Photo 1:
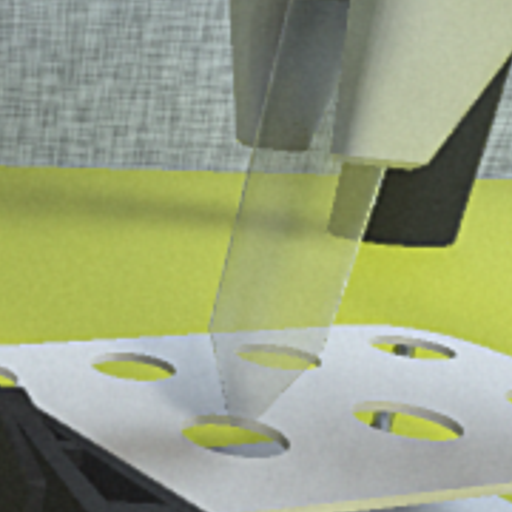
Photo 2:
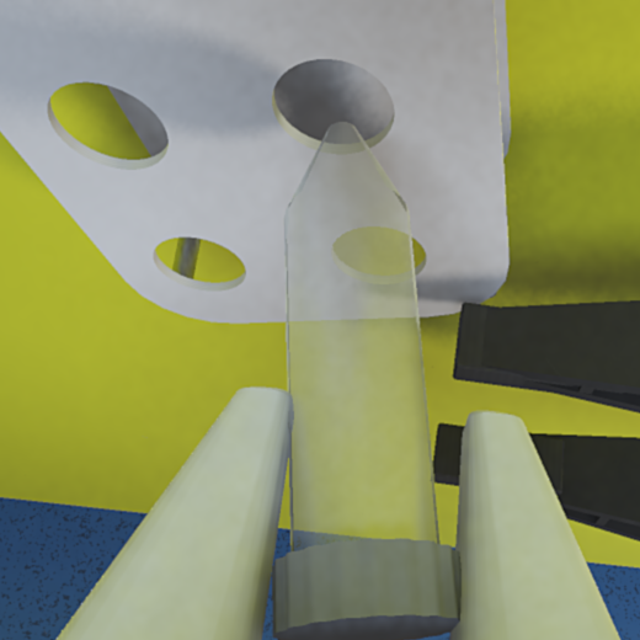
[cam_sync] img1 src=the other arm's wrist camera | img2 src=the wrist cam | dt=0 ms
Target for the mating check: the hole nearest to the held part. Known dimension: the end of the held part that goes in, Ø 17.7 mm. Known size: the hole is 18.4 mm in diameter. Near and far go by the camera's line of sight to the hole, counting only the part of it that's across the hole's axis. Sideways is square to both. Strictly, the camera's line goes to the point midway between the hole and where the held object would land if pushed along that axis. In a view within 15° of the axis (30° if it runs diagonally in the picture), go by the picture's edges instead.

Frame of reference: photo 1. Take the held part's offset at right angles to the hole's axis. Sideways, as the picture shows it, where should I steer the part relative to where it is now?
Further left
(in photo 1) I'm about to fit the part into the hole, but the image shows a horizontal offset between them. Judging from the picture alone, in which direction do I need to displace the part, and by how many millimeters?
Left, 0.6 mm.
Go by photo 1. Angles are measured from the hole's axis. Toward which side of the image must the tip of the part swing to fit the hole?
Right
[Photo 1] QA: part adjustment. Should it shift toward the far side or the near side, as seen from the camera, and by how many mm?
Far side, 1.6 mm
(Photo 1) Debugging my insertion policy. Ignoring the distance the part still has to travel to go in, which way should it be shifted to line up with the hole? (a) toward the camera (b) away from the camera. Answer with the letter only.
b
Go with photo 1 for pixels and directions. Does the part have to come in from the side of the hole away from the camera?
No
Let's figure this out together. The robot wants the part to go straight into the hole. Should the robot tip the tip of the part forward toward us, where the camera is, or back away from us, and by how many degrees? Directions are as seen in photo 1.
Forward toward us, 7 degrees.
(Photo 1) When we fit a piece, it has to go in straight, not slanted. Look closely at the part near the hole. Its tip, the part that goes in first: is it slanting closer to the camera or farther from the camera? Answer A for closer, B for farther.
B
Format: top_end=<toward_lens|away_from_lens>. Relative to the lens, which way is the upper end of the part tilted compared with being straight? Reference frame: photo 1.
top_end=toward_lens
